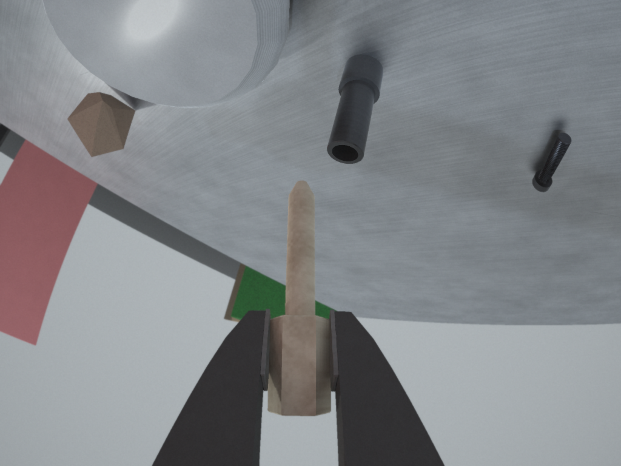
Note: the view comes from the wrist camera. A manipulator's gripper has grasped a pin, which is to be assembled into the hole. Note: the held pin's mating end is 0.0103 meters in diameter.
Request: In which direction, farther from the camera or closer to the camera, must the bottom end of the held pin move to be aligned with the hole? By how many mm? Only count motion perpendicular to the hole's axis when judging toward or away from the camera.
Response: Closer, 11 mm
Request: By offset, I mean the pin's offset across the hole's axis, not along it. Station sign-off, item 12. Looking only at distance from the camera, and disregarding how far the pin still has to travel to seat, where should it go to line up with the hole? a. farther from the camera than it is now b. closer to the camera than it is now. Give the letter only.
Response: b
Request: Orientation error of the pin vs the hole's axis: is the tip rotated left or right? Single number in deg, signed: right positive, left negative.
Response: -13
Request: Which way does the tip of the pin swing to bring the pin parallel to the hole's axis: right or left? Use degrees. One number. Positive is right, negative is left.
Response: 13
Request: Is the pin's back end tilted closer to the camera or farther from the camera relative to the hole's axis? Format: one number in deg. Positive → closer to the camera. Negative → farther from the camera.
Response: 2
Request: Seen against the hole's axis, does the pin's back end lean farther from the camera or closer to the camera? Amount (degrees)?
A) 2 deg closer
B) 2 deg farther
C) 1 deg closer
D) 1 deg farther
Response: A
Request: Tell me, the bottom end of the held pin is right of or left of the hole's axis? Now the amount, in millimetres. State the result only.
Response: Left, 14 mm
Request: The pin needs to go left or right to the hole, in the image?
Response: Right
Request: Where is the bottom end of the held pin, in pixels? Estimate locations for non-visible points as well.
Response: [301, 183]
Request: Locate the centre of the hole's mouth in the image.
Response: [345, 153]
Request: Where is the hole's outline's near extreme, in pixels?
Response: [347, 145]
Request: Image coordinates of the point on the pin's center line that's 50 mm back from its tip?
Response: [300, 307]
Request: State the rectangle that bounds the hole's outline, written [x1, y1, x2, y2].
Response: [331, 144, 358, 161]
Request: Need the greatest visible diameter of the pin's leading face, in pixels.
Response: 11 px
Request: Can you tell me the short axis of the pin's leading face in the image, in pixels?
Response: 6 px
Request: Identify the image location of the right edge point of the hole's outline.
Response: [357, 156]
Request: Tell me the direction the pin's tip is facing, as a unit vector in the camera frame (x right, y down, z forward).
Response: [0.00, -0.92, 0.39]
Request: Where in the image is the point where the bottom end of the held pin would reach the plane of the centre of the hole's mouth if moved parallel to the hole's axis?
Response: [308, 159]
